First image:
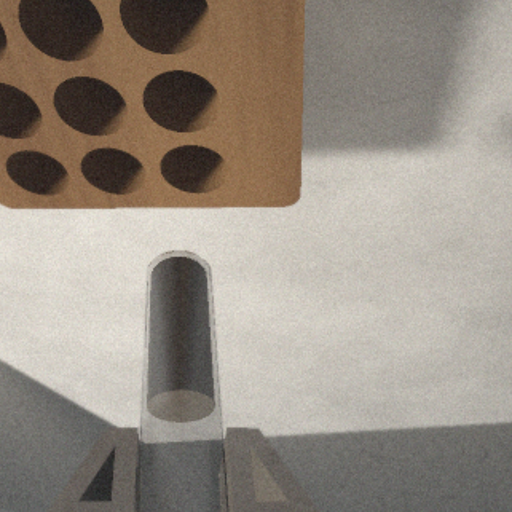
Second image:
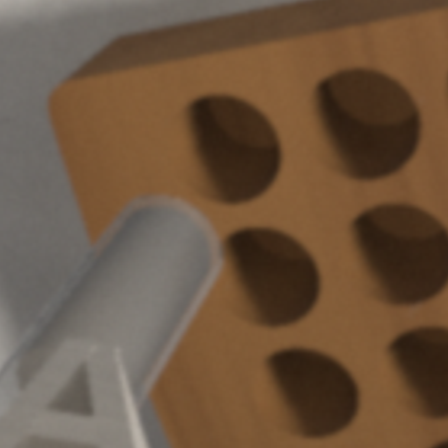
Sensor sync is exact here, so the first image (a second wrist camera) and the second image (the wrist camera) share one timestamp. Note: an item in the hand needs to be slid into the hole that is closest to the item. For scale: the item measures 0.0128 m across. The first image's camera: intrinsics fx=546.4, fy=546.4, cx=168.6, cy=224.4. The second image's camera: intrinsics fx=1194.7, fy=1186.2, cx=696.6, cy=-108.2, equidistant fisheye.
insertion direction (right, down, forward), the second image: [-0.15, -0.14, 0.98]
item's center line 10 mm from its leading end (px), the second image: (138, 288)
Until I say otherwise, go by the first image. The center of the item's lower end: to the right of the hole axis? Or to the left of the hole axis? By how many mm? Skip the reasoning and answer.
0 mm
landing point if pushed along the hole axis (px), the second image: (225, 154)
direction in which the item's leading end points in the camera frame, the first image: [0.00, -0.71, 0.71]
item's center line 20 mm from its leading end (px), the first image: (180, 359)
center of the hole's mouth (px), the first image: (194, 170)
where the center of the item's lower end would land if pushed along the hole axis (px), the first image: (193, 168)
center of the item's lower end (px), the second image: (172, 239)
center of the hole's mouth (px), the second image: (224, 150)
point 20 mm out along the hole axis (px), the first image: (183, 240)
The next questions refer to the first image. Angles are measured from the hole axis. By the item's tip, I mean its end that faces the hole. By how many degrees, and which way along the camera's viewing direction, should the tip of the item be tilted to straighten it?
8° toward the camera
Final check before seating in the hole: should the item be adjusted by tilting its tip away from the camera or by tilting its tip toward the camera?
It should be adjusted by tilting its tip 8° toward the camera.
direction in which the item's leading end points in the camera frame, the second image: [-0.02, -0.26, 0.96]
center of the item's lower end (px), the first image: (178, 270)
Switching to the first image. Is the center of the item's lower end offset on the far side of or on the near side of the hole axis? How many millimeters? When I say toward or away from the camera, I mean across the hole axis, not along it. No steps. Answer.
1 mm to the near side
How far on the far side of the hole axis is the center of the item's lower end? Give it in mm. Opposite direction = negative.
-1
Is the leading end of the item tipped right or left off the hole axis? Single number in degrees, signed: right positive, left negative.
-7
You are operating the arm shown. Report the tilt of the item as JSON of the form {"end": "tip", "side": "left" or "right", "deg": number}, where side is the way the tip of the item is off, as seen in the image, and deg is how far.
{"end": "tip", "side": "left", "deg": 7}
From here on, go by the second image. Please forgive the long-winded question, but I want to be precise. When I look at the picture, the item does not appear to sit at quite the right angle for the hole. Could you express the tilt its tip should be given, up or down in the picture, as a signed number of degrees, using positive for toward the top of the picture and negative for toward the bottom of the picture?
-7°
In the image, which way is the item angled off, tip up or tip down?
Tip up
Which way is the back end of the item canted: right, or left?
It's canted left.
